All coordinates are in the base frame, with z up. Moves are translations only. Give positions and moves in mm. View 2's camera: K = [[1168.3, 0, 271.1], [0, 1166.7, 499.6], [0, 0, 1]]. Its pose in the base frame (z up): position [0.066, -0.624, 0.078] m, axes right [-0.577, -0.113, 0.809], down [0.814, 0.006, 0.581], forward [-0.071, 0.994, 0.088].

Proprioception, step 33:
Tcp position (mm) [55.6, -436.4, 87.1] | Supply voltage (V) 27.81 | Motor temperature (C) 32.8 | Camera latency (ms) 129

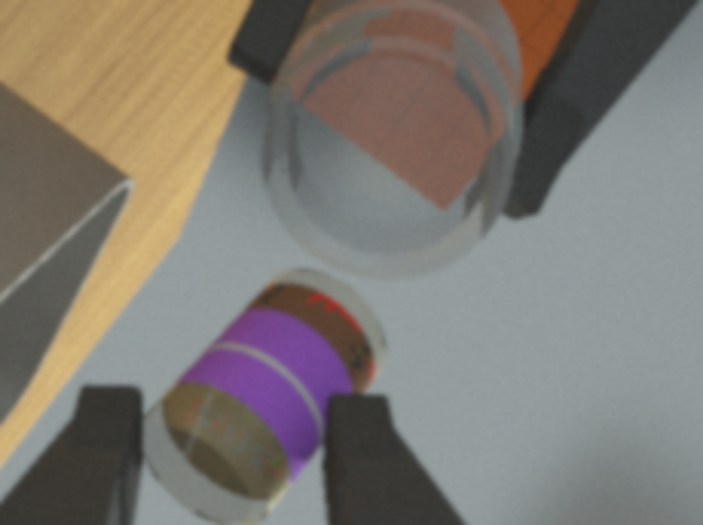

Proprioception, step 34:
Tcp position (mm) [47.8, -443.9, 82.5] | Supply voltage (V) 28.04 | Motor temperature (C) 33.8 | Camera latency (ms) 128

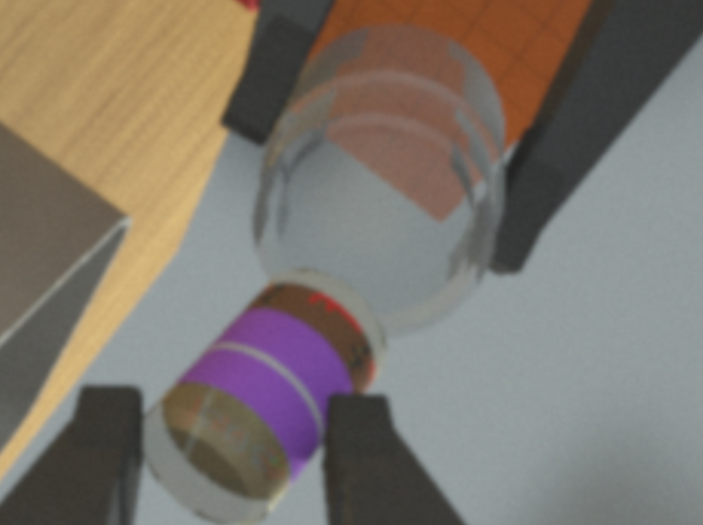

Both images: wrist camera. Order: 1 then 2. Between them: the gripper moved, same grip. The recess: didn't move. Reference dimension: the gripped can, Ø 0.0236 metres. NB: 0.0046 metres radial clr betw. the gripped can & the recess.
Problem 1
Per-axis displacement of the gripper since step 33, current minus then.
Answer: [-7.8, -7.5, -4.6]
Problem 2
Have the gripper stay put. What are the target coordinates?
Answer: [47.8, -443.9, 82.5]
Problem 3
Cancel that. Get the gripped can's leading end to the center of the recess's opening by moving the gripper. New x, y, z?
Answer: [31.7, -444.7, 79.6]
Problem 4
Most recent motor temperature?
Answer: 33.8 C
